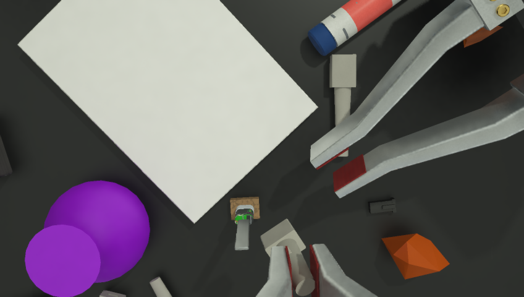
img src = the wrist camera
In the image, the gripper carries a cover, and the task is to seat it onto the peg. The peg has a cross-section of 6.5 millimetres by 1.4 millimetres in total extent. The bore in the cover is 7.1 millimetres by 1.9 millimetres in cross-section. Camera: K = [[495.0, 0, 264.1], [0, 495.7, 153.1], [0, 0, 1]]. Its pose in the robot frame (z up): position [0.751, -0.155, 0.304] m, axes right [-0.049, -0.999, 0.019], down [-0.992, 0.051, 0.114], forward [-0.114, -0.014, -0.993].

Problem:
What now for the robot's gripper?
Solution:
Swing the cover's tail end 5 degrees to the left, pivoting on its leading end. Roll it 30 degrees clockwise, as seen from its tail end. Move the cover 16.9 mm to the left and 7.0 mm further from the camera. Then guide it straight on.
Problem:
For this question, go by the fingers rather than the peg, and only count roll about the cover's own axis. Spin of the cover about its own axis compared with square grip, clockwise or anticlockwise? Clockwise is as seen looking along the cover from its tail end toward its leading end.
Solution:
anticlockwise
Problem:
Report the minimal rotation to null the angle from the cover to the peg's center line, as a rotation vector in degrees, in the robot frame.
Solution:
[-5, 0, 0]
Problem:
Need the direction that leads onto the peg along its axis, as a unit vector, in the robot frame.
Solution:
[0.00, 0.00, -1.00]
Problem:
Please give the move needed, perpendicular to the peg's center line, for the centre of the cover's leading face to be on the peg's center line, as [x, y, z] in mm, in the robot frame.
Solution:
[-6.8, 17.0, 0.0]
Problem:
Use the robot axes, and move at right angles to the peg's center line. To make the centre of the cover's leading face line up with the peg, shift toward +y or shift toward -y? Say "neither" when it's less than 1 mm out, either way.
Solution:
+y
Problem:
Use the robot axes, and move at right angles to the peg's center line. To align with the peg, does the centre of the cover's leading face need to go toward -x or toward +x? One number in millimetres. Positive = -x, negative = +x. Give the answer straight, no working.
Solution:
+6.8
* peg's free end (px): [241, 248]
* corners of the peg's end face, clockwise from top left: [234, 247], [248, 247], [248, 249], [234, 250]
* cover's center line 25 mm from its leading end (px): [288, 253]
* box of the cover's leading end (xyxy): [259, 218, 297, 252]
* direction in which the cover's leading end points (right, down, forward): [-0.11, -0.11, 0.99]
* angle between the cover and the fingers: 5 degrees
